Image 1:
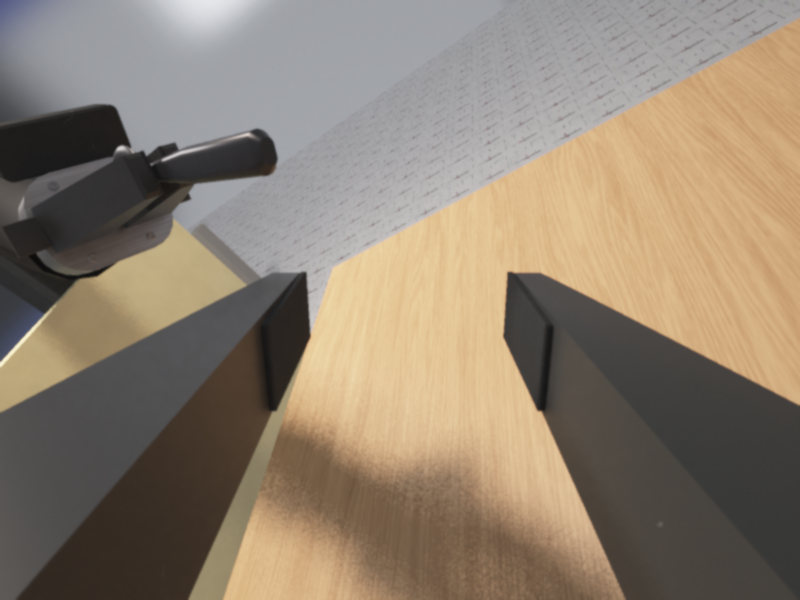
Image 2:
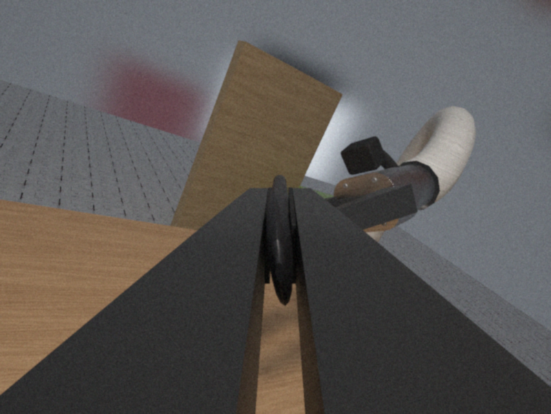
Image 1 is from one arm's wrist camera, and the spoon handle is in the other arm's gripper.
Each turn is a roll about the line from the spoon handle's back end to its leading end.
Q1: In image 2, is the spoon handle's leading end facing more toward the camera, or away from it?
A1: Away
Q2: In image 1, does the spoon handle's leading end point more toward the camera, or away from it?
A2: Toward
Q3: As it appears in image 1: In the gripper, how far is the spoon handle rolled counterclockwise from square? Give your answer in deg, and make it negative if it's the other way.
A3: -6
